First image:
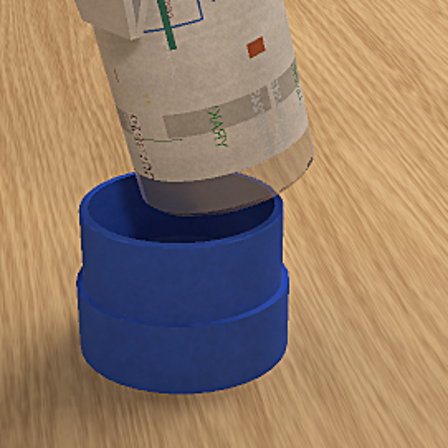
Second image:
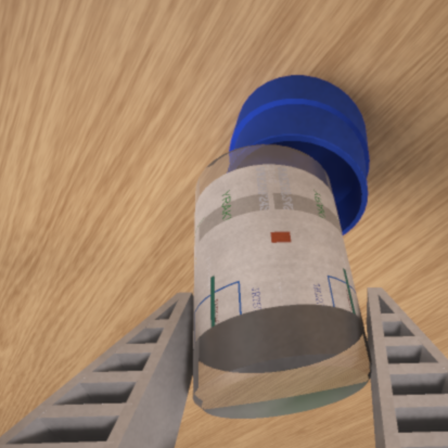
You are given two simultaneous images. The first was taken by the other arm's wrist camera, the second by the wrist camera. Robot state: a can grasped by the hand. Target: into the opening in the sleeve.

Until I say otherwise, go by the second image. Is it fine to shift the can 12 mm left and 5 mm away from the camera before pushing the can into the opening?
No. That move goes the wrong way. Swing the can's rear end 11 degrees left and 7 degrees towards the camera, pivoting on its leading end. Move the can 12 mm right and 5 mm away from the camera. Then slide it straight in.
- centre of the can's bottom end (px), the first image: [228, 177]
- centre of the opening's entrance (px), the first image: [181, 203]
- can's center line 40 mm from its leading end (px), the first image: [191, 29]
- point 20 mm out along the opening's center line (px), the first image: [179, 130]
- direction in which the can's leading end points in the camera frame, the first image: [0.24, 0.79, 0.56]
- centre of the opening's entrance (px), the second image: [297, 198]
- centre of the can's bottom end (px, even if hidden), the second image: [265, 192]
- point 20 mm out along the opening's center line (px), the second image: [294, 235]
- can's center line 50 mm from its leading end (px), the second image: [279, 319]
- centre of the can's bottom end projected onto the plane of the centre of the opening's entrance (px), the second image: [267, 182]
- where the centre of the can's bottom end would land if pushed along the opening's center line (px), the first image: [228, 198]
